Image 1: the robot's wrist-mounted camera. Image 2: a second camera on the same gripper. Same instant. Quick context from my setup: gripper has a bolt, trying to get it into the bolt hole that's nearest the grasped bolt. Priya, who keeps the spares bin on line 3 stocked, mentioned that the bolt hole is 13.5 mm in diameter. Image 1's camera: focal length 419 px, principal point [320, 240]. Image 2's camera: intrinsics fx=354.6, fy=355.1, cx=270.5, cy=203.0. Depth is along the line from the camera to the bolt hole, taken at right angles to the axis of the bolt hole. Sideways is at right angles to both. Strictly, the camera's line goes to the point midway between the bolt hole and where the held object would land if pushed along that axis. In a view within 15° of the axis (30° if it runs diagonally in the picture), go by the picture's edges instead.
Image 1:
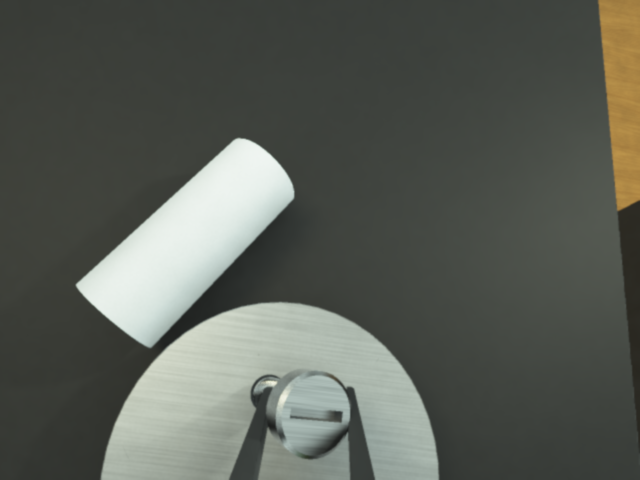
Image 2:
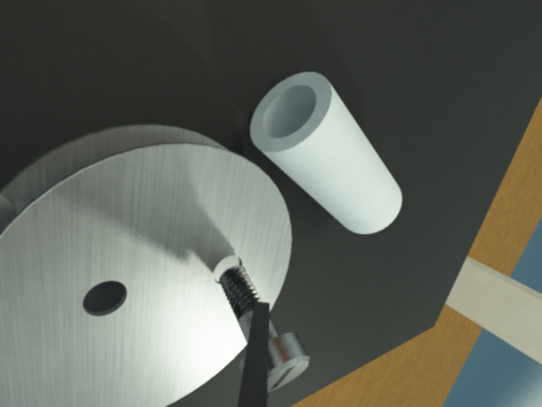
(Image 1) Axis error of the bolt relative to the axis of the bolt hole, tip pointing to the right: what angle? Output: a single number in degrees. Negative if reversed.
-19
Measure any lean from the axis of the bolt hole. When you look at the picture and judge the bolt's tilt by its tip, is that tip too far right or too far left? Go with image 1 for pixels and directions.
The tip is too far left.
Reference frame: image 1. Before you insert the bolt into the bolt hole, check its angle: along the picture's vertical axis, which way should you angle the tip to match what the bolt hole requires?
Down
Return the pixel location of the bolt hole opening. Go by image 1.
[268, 393]
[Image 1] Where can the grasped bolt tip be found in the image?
[268, 393]
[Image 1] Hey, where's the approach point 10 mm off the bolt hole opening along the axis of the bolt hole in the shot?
[268, 393]
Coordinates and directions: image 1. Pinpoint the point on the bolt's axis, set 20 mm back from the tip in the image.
[287, 401]
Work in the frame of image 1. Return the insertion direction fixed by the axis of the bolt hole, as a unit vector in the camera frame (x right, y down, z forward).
[-0.10, 0.33, 0.94]
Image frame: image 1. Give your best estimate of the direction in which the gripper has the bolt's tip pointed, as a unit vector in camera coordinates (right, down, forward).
[-0.41, 0.19, 0.89]
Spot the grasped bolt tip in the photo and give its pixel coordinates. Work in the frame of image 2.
[232, 274]
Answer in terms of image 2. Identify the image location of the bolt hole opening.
[228, 270]
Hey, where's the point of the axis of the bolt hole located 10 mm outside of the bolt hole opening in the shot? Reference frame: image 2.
[241, 283]
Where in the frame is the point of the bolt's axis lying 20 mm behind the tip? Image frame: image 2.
[252, 317]
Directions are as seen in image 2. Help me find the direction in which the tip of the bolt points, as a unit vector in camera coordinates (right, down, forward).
[-0.44, -0.68, 0.58]
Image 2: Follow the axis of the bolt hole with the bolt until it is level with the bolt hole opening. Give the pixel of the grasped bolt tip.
[228, 269]
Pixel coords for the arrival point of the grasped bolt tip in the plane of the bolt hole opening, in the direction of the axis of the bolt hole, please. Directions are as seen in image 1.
[268, 393]
